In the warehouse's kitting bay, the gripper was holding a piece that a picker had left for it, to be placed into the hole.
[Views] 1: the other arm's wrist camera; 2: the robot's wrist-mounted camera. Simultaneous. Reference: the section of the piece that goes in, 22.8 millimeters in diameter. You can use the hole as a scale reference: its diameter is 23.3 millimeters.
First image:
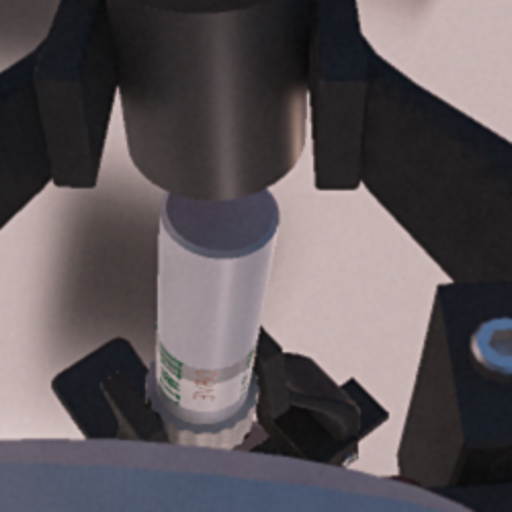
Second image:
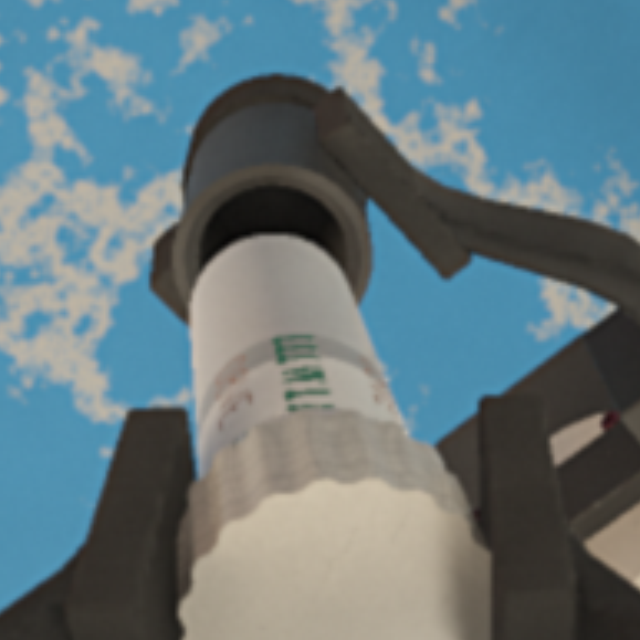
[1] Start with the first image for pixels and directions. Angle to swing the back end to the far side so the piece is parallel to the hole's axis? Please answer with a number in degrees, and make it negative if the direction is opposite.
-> 0
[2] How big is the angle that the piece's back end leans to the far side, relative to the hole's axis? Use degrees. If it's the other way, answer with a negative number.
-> 0
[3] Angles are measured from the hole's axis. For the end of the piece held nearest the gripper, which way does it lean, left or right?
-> left
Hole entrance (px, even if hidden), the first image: (216, 132)
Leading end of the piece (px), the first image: (220, 208)
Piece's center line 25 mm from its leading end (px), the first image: (212, 284)
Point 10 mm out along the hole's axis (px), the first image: (218, 172)
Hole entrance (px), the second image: (272, 260)
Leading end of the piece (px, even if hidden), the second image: (271, 310)
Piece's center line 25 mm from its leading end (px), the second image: (285, 376)
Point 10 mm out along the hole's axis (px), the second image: (271, 284)
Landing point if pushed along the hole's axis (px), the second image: (272, 260)
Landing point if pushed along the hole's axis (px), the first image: (216, 133)
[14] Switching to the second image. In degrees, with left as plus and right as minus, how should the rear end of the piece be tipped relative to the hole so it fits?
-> +5°
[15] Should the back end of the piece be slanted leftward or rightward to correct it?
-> It should be slanted leftward.
